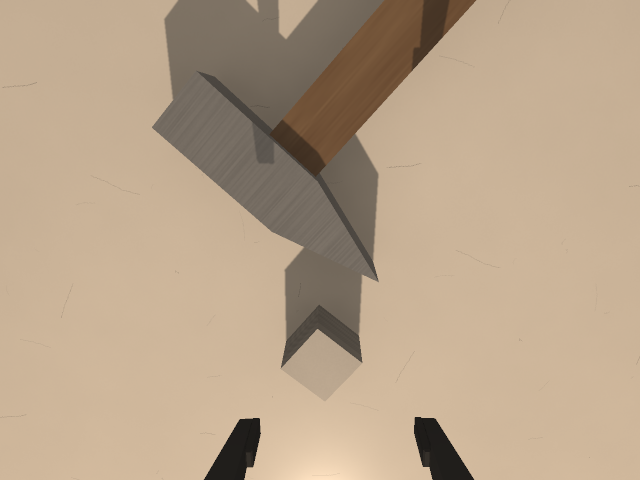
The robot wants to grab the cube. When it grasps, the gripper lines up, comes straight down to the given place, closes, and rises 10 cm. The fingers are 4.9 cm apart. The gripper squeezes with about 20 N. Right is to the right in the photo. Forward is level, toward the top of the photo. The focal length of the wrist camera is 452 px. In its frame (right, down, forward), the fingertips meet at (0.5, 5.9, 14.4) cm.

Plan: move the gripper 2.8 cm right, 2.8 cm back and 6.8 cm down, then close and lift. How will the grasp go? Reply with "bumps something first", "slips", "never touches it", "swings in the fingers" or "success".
bumps something first

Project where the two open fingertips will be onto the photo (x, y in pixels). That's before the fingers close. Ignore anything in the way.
(342, 380) and (445, 380)

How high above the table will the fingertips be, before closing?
1.1 cm

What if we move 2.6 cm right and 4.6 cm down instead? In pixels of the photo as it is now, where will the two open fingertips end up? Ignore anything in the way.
(338, 353) and (456, 352)

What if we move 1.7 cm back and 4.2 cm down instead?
(277, 393) and (393, 392)

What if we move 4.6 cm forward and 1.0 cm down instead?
(260, 278) and (416, 276)

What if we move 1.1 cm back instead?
(261, 454) and (412, 454)

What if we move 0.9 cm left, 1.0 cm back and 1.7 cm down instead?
(243, 416) and (378, 416)

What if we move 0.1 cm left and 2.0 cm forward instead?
(256, 369) and (415, 368)
